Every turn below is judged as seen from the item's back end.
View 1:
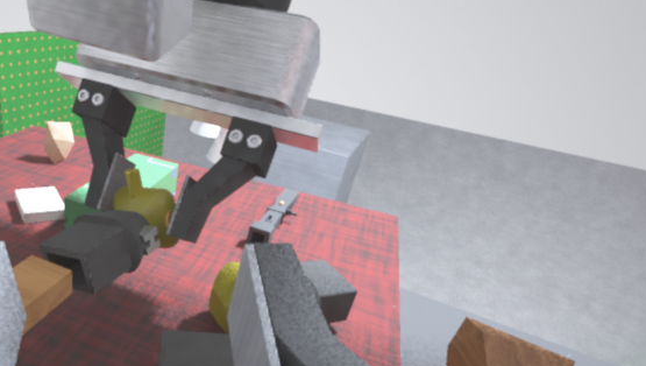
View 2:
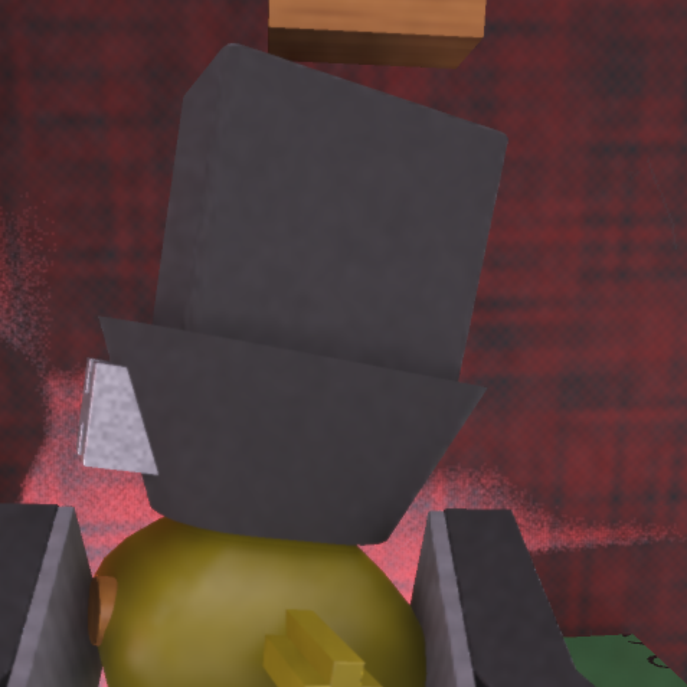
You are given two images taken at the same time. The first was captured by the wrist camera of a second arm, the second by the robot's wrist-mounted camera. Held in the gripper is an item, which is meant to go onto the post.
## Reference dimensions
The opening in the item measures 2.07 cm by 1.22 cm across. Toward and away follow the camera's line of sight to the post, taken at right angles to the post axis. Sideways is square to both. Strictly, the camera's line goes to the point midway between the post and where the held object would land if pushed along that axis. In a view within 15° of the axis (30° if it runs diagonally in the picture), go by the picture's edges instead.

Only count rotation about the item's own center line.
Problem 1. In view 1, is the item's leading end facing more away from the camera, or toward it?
Toward
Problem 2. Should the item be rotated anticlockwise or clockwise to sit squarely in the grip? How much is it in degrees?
Anticlockwise, 18.3°
